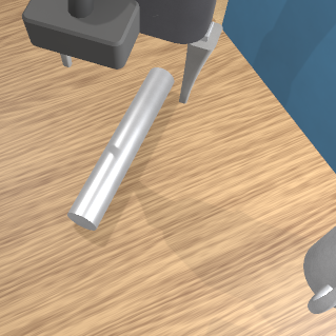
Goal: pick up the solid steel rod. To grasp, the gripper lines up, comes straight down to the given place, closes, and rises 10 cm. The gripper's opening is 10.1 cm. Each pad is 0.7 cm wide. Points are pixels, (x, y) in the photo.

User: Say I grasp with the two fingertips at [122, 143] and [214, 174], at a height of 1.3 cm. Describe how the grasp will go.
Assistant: A finger hits the solid steel rod on the way in.
